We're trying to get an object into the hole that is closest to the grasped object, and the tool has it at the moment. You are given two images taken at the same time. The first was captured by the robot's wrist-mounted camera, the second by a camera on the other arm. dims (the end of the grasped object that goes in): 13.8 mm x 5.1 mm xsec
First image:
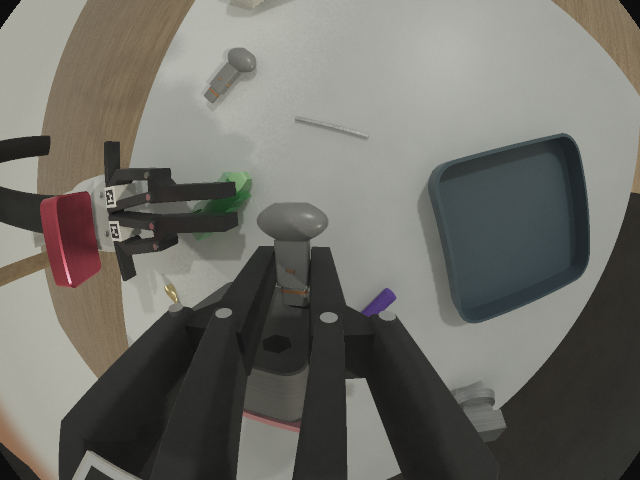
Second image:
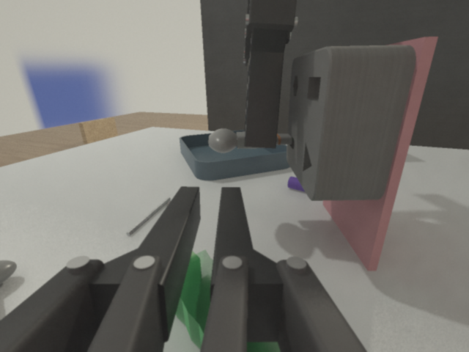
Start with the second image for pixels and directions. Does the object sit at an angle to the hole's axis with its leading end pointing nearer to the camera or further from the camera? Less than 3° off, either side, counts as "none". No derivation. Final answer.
none

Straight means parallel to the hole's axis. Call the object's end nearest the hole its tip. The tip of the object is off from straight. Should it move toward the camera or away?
toward

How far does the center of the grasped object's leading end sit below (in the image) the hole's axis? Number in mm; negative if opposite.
-2.0

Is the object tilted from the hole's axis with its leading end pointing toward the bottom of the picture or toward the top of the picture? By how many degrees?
0°

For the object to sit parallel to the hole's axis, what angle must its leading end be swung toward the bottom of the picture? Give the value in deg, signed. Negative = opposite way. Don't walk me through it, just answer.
0

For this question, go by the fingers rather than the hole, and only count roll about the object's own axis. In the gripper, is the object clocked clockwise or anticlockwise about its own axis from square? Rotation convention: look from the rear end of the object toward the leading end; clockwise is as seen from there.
clockwise

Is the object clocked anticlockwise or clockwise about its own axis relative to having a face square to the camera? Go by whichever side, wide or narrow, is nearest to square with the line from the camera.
clockwise

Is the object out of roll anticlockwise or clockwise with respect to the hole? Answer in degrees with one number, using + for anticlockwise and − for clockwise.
2

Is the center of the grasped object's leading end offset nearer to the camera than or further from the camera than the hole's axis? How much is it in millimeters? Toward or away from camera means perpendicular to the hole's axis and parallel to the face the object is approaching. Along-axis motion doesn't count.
nearer, 2.9 mm

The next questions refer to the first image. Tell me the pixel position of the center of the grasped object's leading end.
(295, 303)

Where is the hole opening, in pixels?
(301, 304)

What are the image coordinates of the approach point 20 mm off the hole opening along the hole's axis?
(300, 269)

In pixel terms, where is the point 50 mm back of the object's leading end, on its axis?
(290, 204)

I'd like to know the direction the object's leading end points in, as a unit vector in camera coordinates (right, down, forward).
[0.01, 0.97, 0.24]

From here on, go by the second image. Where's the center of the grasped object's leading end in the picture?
(289, 139)

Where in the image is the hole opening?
(291, 142)

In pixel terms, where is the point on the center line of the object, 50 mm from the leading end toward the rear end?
(210, 140)

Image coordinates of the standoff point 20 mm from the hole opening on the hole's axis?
(260, 142)

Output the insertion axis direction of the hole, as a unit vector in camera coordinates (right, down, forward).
[1.00, -0.02, 0.00]

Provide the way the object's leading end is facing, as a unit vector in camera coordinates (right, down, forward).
[1.00, -0.02, 0.03]

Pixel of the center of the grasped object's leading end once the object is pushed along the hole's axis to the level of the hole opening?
(292, 138)

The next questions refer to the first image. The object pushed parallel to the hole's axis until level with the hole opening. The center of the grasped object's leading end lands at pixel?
(295, 306)
